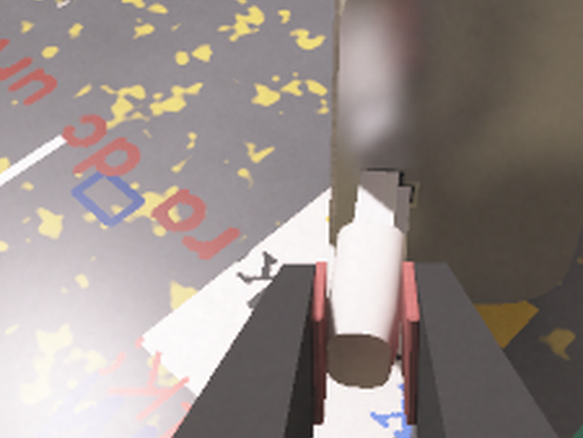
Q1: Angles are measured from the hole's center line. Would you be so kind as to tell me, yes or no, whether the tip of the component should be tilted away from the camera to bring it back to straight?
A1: No
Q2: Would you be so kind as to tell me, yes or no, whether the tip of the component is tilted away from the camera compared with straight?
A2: Yes
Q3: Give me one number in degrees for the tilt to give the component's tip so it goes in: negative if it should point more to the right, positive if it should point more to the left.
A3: +5°
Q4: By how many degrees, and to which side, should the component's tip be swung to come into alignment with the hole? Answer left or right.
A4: 5 degrees, left
